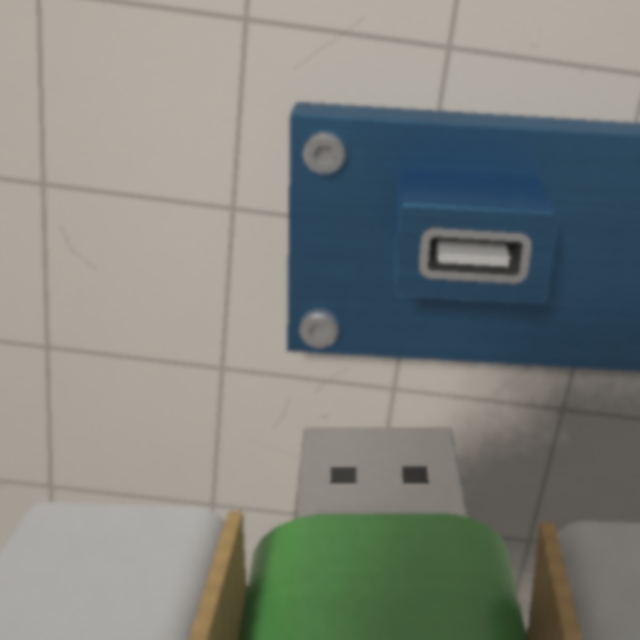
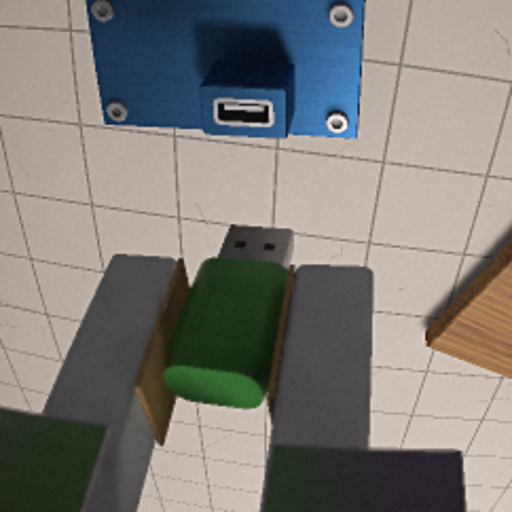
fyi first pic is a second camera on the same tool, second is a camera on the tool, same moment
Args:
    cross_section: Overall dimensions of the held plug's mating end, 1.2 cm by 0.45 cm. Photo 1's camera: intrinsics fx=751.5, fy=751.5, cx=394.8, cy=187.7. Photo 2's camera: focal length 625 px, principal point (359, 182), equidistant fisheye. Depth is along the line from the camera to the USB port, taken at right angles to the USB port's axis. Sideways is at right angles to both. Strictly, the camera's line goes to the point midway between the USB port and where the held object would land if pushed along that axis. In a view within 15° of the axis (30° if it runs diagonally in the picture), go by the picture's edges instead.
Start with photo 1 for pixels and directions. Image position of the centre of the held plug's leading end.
(377, 447)
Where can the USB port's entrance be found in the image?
(474, 256)
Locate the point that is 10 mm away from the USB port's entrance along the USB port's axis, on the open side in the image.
(482, 290)
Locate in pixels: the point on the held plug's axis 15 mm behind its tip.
(381, 607)
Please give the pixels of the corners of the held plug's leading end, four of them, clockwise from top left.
(303, 425), (451, 424), (449, 469), (304, 470)
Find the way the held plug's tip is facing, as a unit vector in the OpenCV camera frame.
[-0.04, -0.35, 0.94]
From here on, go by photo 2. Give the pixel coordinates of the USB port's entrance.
(243, 112)
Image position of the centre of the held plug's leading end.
(262, 235)
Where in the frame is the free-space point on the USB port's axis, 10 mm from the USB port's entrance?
(234, 133)
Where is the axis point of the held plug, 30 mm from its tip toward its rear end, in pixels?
(221, 359)
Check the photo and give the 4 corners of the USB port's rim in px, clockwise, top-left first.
(217, 102), (268, 104), (269, 123), (218, 120)
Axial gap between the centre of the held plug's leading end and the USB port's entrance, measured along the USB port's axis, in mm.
43 mm
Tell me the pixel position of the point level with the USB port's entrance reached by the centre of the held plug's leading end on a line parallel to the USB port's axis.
(292, 122)
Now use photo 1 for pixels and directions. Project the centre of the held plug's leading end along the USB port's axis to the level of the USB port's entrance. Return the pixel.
(386, 237)
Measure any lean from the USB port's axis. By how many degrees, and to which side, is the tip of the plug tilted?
2.6° to the left
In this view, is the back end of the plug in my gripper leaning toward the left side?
No
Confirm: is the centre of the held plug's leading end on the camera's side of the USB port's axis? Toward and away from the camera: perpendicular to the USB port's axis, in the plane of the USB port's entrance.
yes
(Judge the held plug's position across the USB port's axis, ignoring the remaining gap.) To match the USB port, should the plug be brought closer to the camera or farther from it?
Farther
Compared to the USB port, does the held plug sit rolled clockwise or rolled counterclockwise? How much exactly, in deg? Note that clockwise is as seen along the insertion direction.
counterclockwise, 2.0°
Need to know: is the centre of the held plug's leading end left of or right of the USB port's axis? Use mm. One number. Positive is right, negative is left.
-12
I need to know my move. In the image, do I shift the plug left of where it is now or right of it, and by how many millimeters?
Right of it, 12 mm
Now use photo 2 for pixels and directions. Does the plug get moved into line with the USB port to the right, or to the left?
left
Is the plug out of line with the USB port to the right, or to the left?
right
